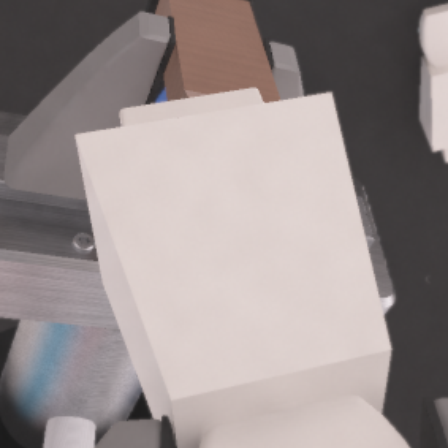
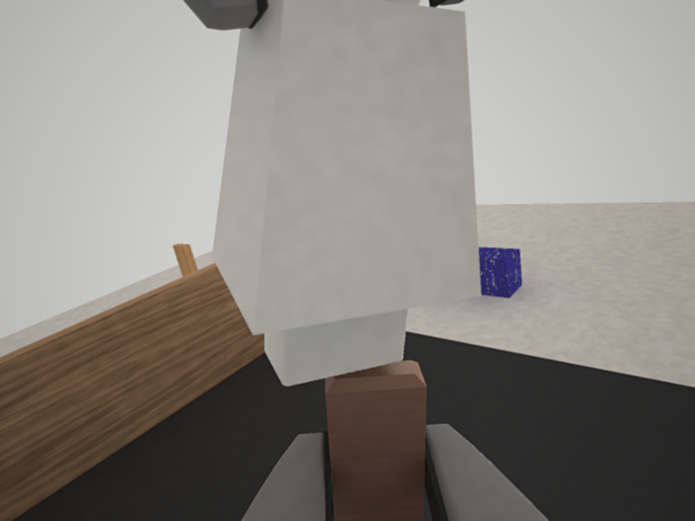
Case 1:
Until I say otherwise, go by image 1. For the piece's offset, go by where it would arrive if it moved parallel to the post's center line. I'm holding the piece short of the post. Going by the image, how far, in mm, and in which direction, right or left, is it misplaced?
7 mm, left
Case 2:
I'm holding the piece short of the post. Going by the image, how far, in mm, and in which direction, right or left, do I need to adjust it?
7 mm, right
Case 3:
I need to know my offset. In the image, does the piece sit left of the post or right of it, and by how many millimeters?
Left of it, 7 mm
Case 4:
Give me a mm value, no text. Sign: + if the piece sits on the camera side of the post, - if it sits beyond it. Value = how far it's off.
4
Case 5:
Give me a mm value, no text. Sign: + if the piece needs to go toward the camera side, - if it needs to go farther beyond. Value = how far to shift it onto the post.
-4
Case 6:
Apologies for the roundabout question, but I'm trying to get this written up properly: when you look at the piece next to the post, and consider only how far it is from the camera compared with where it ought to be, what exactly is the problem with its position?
It's too close to the camera
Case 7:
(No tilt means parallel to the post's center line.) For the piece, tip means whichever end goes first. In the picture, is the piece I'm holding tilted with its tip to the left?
Yes
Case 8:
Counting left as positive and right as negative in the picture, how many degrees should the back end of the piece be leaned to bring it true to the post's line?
4.5°
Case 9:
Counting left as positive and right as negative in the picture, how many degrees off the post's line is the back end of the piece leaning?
-4.5°
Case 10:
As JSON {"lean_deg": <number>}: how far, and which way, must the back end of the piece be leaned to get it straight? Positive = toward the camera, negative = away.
{"lean_deg": 2.3}
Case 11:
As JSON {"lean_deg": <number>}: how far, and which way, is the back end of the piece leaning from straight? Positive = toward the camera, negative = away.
{"lean_deg": -2.3}
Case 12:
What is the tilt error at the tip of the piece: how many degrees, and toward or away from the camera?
2.3° toward the camera
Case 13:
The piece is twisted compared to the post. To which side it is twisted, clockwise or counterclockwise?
Counterclockwise
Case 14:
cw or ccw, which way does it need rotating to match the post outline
cw
